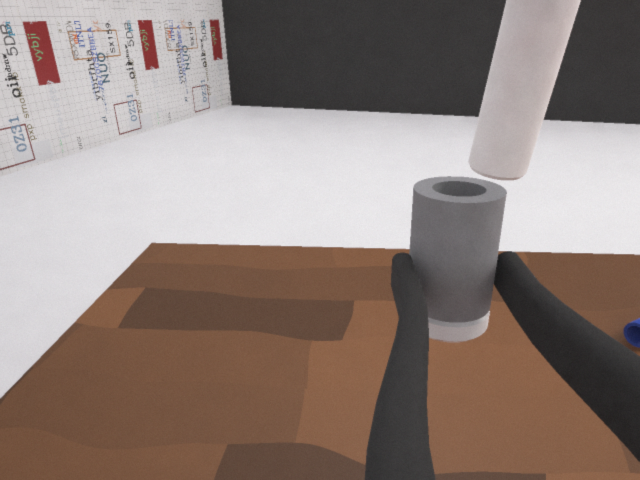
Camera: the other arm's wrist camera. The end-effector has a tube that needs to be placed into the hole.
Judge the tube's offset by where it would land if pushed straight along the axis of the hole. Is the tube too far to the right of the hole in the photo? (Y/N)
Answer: Y
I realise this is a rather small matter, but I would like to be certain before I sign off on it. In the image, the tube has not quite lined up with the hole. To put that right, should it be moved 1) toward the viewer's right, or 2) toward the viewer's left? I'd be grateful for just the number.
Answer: 2
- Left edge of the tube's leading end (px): (470, 165)
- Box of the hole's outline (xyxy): [432, 181, 486, 196]
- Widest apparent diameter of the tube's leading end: 53 px
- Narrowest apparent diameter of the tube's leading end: 18 px
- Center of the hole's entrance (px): (459, 188)
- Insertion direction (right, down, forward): [0.02, 0.92, 0.40]
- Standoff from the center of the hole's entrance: 8.7 mm
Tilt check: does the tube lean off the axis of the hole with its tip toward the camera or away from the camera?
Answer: Away
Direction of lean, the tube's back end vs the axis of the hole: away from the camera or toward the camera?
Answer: Toward
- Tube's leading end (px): (496, 169)
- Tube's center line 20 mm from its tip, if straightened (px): (507, 81)
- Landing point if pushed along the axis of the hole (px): (491, 204)
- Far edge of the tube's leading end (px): (496, 161)
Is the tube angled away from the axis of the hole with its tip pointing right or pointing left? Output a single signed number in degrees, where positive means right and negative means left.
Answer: -7
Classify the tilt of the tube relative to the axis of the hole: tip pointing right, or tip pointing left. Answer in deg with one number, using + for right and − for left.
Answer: -7
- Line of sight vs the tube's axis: 69°
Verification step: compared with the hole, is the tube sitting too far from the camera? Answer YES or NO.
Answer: NO
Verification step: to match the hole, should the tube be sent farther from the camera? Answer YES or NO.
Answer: YES
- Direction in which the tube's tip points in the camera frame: [-0.06, 0.85, 0.53]
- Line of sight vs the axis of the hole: 73°
